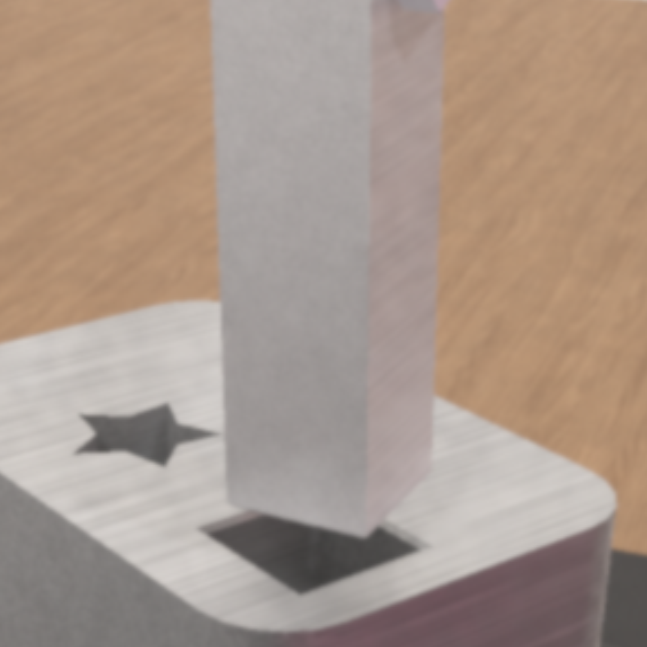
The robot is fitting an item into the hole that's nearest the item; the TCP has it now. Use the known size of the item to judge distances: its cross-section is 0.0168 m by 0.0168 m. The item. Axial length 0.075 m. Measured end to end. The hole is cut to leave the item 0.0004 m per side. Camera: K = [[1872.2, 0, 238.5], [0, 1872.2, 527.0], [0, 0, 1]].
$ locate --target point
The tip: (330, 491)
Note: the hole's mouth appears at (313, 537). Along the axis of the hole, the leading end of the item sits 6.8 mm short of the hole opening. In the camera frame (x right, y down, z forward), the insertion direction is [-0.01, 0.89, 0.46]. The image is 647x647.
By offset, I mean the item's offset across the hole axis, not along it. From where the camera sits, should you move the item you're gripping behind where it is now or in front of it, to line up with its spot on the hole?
Behind
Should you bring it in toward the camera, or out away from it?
Out away from it
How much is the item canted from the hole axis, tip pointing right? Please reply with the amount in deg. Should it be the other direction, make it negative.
2
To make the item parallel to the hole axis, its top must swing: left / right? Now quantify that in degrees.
2° right
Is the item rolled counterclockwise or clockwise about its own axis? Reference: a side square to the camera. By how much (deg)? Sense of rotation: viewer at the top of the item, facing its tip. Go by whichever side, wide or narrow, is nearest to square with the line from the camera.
27° clockwise
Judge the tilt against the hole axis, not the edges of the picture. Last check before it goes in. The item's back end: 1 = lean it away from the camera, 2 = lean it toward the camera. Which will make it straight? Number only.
1
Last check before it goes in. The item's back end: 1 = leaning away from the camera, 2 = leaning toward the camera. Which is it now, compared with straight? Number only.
2
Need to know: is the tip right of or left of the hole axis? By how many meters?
0.002 m right
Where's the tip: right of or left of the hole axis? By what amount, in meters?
0.002 m right
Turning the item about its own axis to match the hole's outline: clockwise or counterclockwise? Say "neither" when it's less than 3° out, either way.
clockwise
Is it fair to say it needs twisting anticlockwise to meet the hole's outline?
No
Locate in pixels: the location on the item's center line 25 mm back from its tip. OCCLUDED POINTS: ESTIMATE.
(330, 278)
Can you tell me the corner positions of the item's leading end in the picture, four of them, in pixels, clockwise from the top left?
(234, 507), (300, 449), (424, 477), (363, 538)
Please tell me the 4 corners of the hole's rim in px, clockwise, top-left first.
(204, 528), (324, 488), (424, 545), (301, 590)
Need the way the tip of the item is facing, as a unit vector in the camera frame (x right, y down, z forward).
[0.02, 0.87, 0.48]
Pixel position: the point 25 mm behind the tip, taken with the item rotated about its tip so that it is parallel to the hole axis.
(339, 276)
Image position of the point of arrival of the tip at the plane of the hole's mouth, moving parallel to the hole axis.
(328, 546)
